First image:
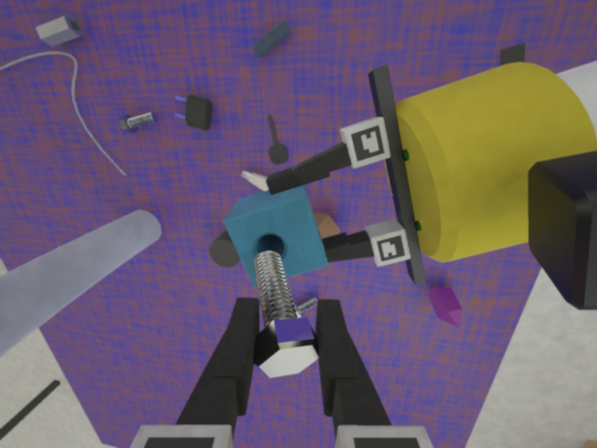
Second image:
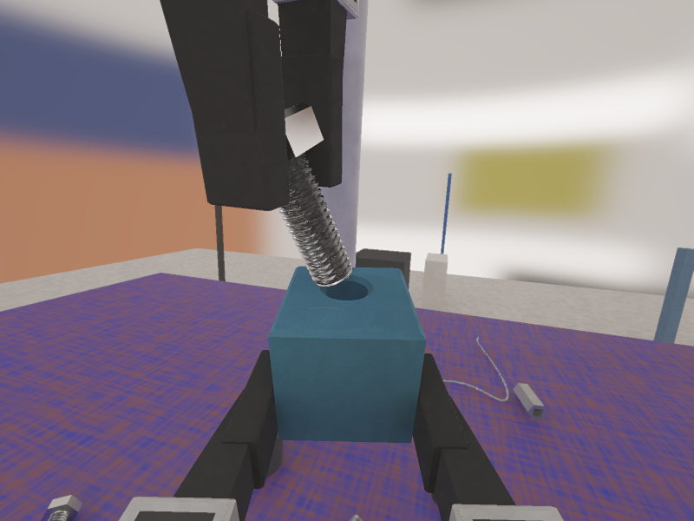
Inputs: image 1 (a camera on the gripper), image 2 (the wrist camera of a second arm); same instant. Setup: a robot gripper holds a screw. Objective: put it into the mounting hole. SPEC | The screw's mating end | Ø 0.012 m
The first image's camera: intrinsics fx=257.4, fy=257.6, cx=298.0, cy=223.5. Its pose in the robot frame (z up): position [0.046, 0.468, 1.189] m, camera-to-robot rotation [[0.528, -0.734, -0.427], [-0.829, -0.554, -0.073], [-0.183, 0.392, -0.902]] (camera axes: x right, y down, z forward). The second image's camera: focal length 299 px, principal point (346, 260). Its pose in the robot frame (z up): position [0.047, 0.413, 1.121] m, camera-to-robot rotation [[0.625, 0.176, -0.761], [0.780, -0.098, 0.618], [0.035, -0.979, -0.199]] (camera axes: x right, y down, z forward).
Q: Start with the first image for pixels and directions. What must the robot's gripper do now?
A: Tilt the screw's rear end 17° left and 14° toward the camera, pivoting on its tip. Move the screw 4.6 mm toward the camera. Then push it straight in.
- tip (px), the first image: (266, 260)
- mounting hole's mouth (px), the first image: (270, 248)
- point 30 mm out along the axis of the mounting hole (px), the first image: (262, 290)
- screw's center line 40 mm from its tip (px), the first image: (287, 351)
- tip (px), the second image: (333, 275)
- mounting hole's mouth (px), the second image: (346, 286)
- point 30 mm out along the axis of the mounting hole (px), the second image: (348, 176)
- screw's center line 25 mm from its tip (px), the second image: (297, 195)
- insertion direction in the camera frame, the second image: [-0.02, 0.92, 0.40]
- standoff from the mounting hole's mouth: 2.2 mm
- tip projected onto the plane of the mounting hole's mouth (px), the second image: (333, 281)
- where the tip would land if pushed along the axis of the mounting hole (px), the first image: (267, 257)

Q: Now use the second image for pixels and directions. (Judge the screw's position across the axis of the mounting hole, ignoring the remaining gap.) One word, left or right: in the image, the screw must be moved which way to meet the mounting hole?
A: right

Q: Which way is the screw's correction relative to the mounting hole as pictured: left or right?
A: Right

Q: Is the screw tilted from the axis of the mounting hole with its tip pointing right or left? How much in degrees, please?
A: right, 20°
